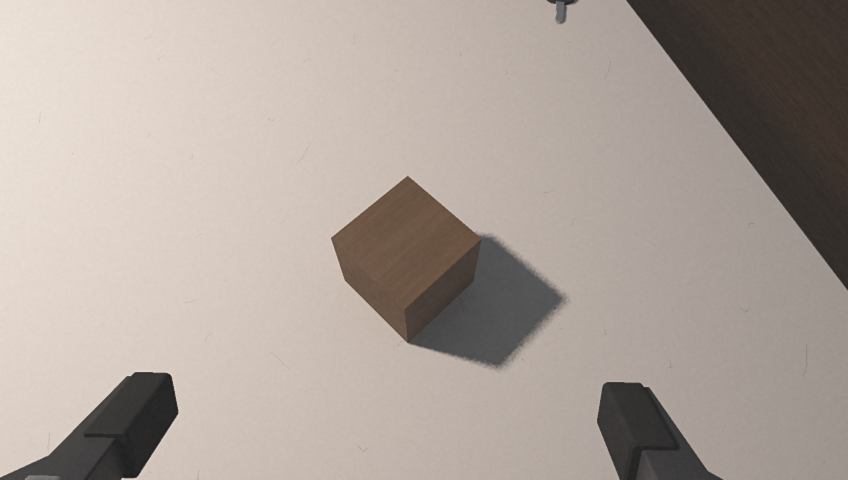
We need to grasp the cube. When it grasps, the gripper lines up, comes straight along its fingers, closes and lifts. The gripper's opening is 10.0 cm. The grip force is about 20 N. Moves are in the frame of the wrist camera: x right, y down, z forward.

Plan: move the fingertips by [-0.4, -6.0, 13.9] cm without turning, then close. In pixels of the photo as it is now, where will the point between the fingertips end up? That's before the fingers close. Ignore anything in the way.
[398, 194]

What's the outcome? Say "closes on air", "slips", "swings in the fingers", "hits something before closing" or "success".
closes on air

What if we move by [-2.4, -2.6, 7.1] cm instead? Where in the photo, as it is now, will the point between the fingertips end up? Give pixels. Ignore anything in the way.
[333, 269]

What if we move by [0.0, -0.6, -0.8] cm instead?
[384, 379]
